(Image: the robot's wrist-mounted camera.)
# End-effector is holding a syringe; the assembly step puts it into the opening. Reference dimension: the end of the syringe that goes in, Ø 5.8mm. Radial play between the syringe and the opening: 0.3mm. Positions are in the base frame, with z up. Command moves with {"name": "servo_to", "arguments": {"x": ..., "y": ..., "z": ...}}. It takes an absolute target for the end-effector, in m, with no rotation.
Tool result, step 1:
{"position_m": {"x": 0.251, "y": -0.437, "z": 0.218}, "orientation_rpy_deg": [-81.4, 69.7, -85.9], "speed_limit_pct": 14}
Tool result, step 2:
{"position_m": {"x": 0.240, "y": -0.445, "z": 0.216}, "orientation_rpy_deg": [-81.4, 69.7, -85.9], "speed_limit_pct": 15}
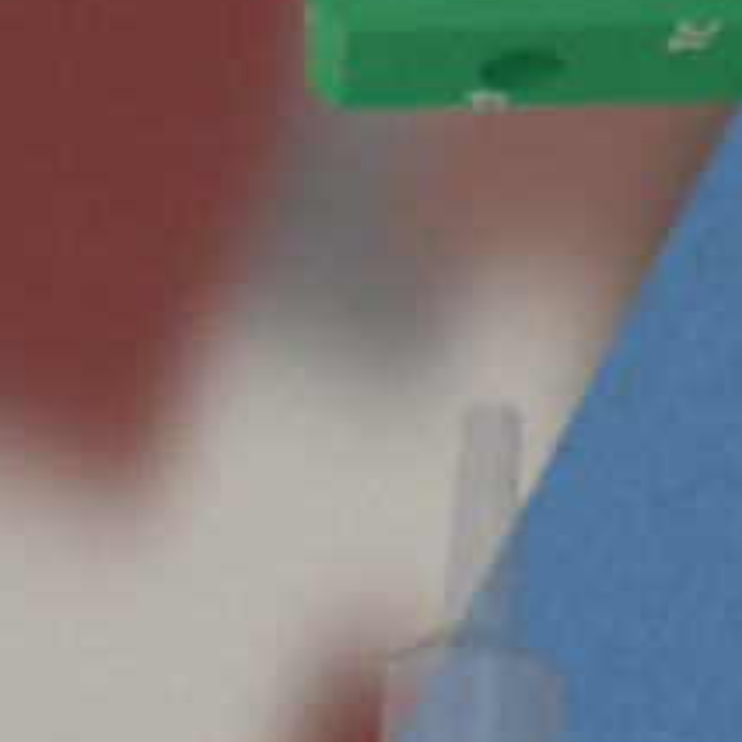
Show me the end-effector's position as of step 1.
{"x": 0.251, "y": -0.437, "z": 0.218}
